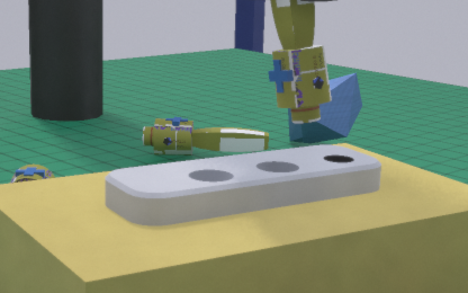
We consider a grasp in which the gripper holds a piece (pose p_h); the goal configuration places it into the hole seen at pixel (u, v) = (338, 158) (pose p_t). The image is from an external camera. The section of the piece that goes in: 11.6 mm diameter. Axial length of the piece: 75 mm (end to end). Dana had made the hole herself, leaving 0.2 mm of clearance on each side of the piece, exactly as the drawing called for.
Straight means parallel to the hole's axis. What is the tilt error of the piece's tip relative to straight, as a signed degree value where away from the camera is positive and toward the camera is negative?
-4°

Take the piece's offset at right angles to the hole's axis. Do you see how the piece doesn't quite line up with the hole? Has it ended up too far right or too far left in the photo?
It's ended up too far left.

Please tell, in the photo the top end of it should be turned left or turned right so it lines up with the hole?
right

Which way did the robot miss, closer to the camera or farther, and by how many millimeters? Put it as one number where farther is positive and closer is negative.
+5.9 mm

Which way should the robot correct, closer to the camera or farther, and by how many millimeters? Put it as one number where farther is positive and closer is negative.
-5.9 mm

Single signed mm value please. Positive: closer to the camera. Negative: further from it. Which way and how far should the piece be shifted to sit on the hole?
5.9
